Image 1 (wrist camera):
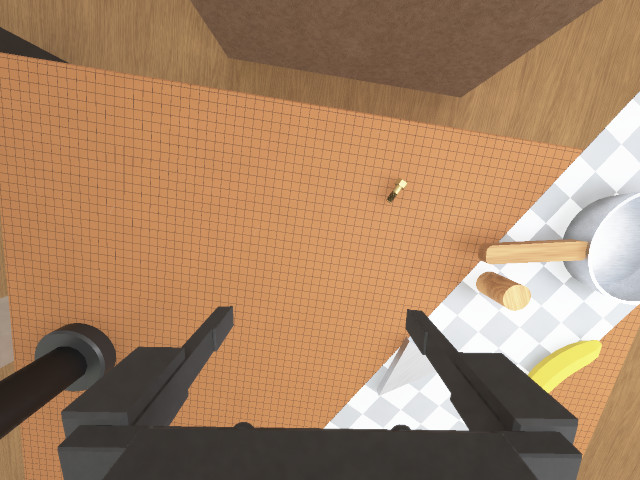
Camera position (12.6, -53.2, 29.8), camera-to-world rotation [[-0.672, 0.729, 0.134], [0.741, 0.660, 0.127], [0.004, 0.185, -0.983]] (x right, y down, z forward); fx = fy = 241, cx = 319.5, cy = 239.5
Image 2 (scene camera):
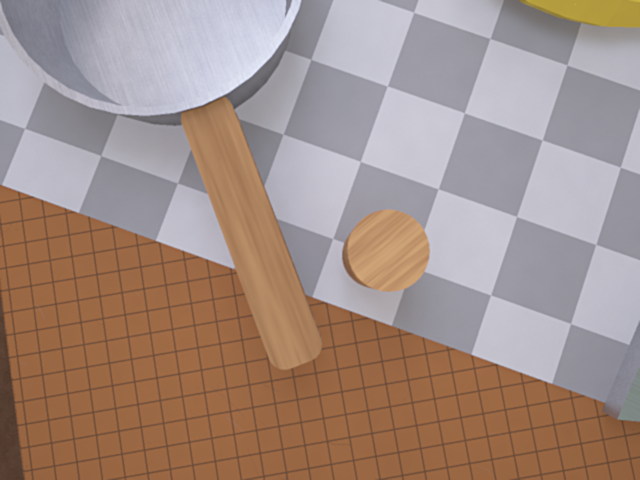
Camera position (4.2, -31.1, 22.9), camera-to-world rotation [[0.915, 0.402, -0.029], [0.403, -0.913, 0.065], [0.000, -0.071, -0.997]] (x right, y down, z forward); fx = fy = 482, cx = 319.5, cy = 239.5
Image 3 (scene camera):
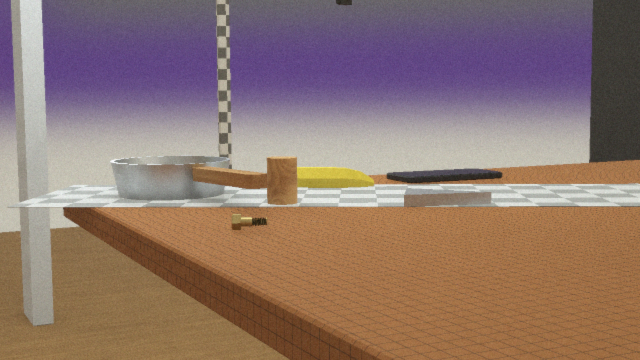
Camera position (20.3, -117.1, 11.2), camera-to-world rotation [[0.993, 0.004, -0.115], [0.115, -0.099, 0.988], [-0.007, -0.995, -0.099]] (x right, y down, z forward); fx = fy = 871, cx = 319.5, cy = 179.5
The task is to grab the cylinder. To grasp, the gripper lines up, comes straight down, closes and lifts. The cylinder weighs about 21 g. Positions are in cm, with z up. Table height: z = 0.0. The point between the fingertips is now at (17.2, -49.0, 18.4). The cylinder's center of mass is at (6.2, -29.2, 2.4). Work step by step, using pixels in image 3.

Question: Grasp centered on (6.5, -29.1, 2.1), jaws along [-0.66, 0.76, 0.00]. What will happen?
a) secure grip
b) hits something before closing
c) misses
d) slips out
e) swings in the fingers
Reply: Open fingertips: (263, 178) and (309, 185)
Their height above the table: 2.1 cm
Way in: clear.
The fingers overlap it by 2.6 cm from their tips.
Width at the pads: 3.0 cm
Once gripped, the pads press on it head-on.
Weight: about 21 g
Center of mass: (282, 180), 0.3 cm horizontally from the middle of where it's gripped
The pads can hold that.
Answer: a
